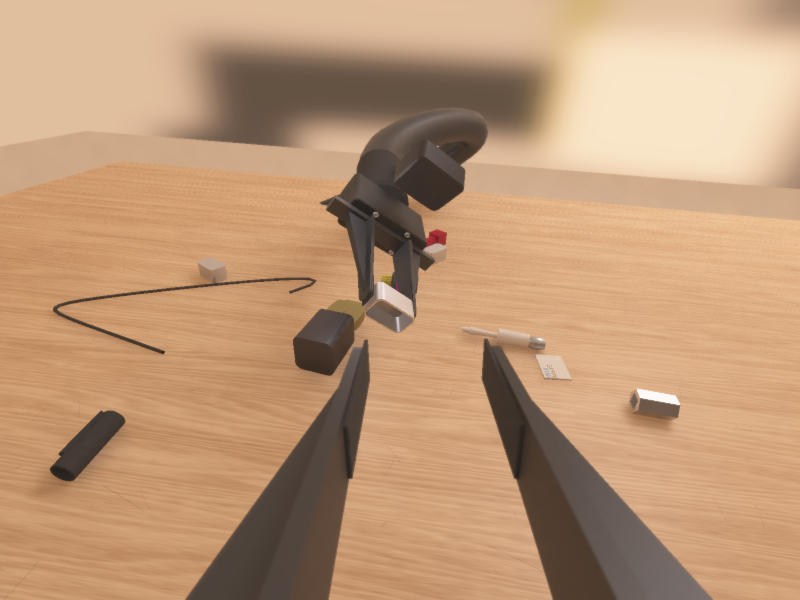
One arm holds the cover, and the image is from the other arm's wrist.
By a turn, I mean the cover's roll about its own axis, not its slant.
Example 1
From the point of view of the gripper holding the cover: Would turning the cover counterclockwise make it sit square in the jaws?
No
